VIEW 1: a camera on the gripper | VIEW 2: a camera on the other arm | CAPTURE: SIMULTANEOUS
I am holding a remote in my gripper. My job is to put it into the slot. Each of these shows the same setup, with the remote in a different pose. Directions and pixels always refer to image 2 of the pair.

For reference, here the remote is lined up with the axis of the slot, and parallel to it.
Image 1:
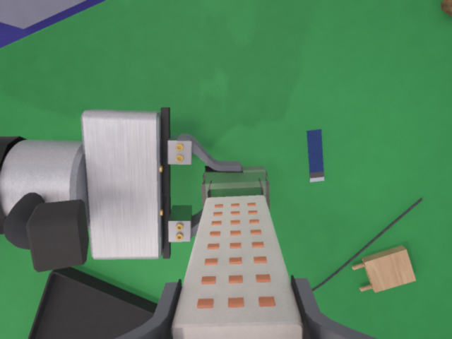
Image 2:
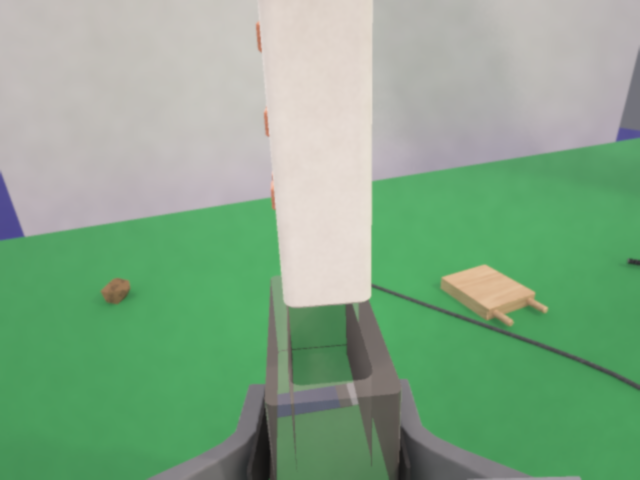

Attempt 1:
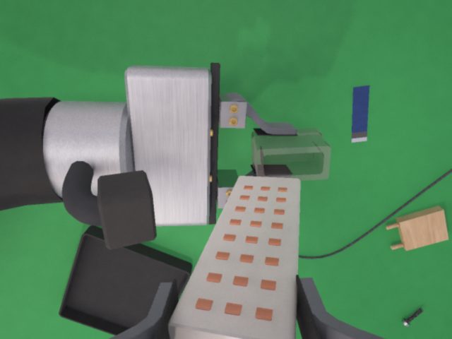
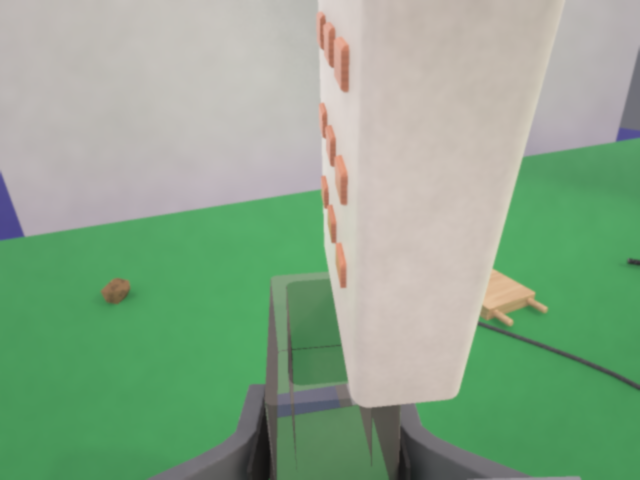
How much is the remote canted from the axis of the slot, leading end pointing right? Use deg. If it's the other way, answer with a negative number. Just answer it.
-1
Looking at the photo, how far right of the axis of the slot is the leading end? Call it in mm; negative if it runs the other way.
10.9
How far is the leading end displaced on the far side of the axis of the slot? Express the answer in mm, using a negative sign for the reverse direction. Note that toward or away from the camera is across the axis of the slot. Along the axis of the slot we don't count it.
-16.7

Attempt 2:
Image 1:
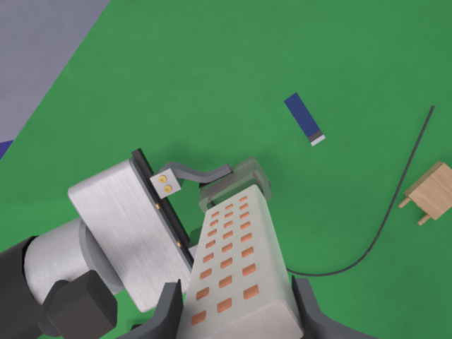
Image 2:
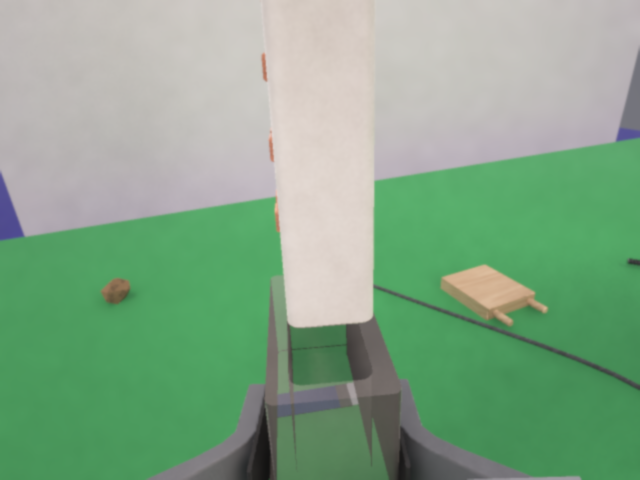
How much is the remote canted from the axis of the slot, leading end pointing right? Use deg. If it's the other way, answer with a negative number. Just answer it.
0
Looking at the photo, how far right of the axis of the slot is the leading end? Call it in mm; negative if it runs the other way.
0.4
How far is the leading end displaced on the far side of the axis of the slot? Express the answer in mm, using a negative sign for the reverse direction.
0.0

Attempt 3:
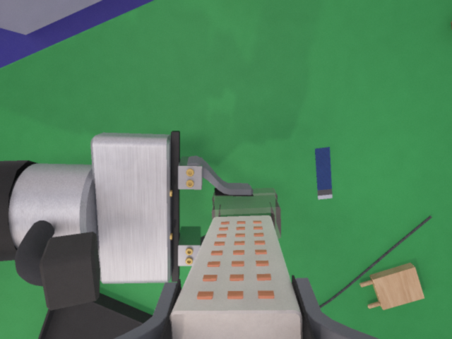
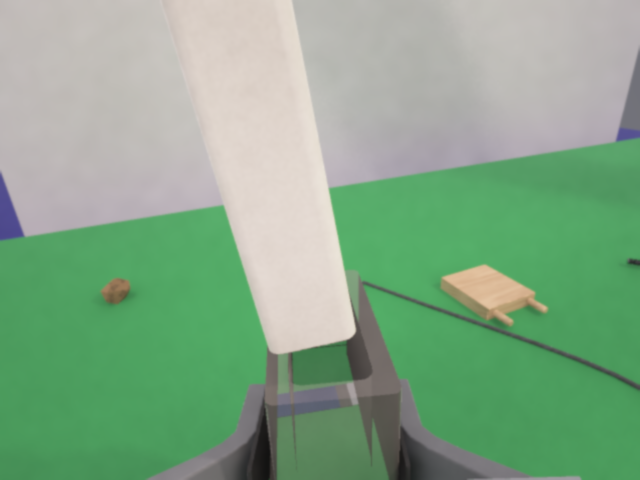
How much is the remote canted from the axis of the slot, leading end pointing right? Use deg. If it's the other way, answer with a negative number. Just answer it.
9
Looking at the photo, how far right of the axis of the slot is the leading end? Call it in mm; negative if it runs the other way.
-2.9
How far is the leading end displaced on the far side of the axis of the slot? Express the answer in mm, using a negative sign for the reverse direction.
-3.4

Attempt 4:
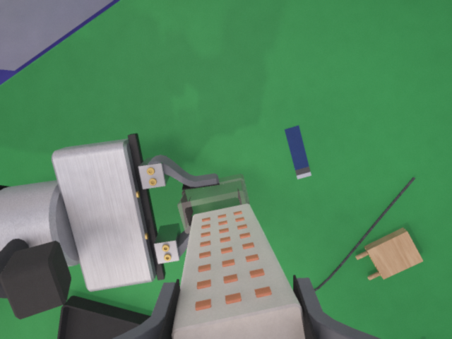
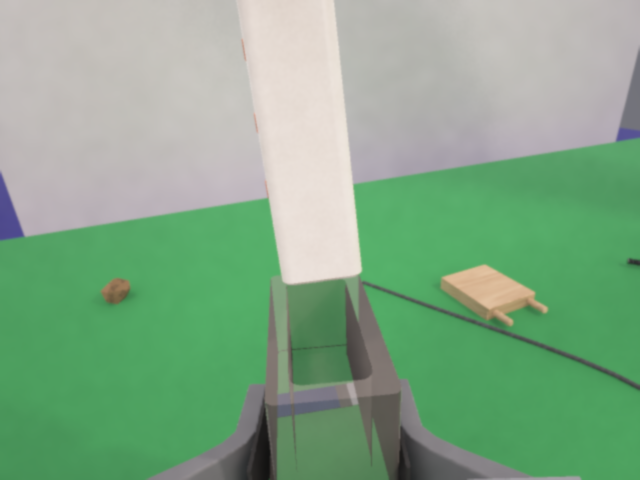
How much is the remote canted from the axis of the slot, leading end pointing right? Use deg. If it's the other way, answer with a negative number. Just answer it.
5
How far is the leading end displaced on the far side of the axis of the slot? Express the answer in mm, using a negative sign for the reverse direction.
7.4
